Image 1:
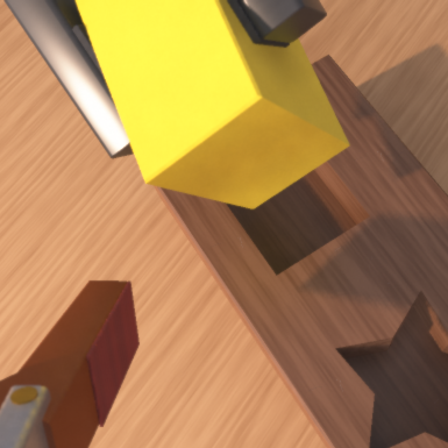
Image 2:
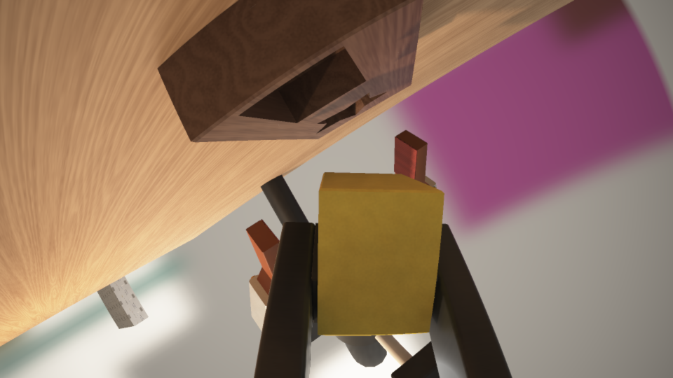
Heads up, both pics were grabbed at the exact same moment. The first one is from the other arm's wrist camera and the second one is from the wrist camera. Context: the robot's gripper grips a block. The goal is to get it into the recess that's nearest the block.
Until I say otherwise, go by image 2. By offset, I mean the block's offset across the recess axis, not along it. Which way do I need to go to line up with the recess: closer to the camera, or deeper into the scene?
Deeper into the scene.
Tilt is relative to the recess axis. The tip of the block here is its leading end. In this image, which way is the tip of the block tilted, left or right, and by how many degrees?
Right, 31.2 degrees
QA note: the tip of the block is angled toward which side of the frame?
Right
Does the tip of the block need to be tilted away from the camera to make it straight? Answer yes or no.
yes
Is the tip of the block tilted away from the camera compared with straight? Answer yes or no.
no
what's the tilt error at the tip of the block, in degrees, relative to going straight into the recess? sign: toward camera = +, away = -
+3.5°
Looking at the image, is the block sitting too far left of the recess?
No
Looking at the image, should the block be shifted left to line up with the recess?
Yes
